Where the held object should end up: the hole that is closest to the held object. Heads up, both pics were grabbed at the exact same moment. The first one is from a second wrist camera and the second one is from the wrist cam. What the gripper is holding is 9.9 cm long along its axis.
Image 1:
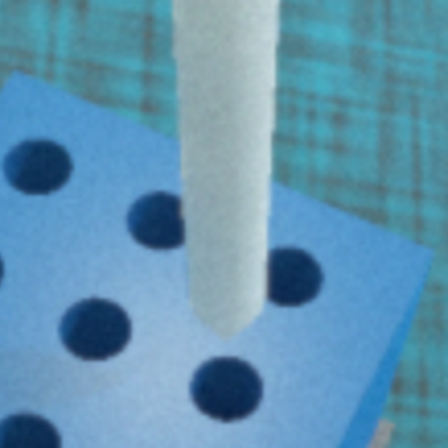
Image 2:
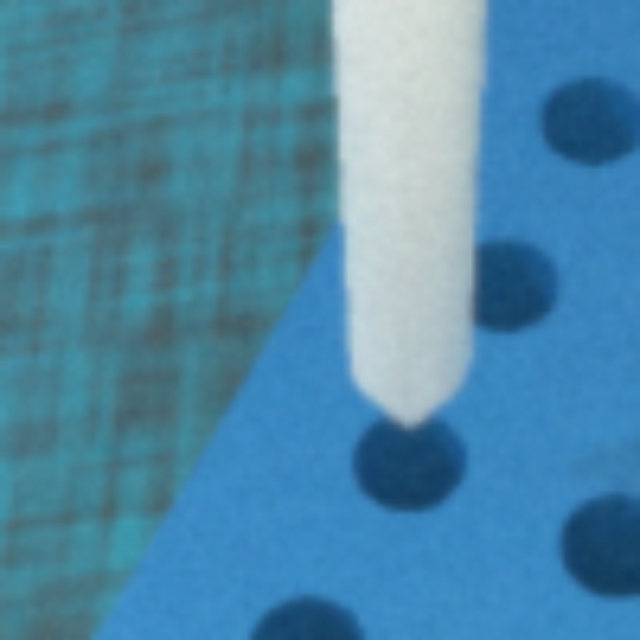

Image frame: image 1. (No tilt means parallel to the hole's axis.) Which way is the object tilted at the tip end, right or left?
Right
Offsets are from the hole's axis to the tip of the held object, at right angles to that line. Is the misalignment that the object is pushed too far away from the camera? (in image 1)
Yes
